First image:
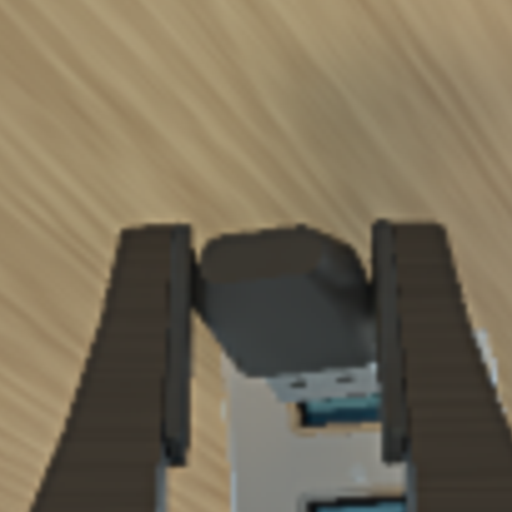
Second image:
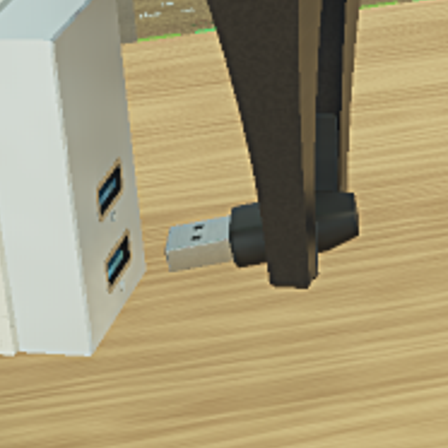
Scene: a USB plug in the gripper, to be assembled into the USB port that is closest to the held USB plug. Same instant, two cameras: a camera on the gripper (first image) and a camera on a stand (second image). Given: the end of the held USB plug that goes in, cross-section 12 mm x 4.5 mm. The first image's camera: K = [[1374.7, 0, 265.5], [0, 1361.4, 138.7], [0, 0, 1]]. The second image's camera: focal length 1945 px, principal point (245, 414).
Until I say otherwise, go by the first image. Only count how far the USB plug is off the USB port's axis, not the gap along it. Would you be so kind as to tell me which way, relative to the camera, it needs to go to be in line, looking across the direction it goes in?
Away from the camera
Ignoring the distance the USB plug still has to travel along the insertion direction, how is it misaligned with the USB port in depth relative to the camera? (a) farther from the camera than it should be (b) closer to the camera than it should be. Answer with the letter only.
b
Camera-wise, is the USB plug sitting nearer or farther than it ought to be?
nearer
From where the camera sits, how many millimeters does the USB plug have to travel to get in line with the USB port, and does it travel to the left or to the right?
2.3 mm, to the right
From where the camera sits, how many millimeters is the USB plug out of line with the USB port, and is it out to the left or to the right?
2.3 mm, to the left
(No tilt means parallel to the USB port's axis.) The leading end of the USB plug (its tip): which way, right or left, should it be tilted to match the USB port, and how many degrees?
Left, 11°
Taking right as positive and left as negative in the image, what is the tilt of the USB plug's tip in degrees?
11°
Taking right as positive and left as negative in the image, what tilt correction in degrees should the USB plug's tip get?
-11°
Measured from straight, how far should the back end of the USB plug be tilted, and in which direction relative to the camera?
10°, away from the camera
